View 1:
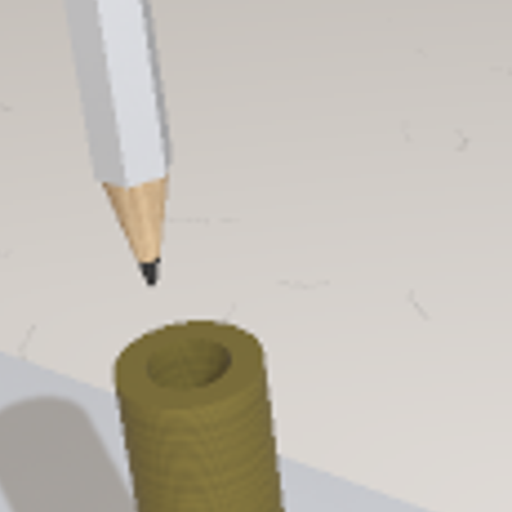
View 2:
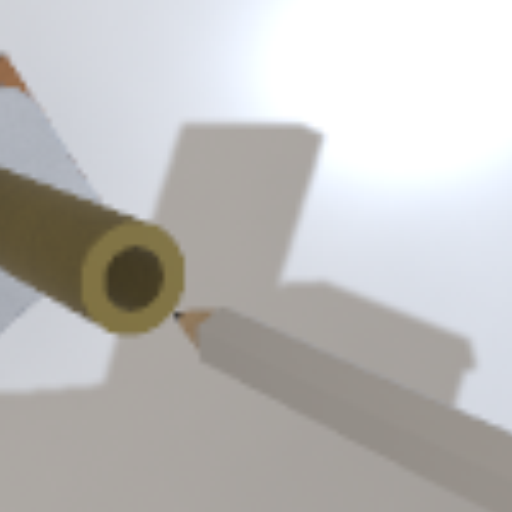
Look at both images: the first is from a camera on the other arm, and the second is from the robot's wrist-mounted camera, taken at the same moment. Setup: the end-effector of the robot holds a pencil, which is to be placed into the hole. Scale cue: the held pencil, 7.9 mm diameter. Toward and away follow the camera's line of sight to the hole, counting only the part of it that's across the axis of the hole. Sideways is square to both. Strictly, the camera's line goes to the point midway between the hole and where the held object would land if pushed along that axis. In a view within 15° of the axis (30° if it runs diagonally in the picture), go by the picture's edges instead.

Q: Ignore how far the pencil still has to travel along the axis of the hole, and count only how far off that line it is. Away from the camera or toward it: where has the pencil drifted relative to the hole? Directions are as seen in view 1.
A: Toward it
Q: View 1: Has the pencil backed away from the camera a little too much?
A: No
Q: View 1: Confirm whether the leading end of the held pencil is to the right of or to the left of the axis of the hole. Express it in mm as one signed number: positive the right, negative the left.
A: -2.3
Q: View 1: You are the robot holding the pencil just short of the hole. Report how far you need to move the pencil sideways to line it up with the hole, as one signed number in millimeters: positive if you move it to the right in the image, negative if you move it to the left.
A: +2.3 mm
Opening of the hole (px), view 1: [188, 363]
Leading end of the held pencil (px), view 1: [152, 284]
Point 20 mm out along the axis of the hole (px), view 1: [162, 191]
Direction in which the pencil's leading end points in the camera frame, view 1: [0.11, 0.86, 0.50]
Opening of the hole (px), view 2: [133, 279]
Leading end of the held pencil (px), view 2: [176, 314]
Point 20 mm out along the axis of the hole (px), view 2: [200, 310]
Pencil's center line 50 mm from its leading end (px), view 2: [399, 422]
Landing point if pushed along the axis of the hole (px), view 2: [141, 297]
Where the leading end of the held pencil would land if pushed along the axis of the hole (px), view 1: [166, 376]
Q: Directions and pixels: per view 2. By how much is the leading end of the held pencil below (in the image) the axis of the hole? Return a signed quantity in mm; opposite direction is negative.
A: 1.7
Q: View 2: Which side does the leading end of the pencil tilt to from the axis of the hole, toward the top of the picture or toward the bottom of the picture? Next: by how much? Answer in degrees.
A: 0°
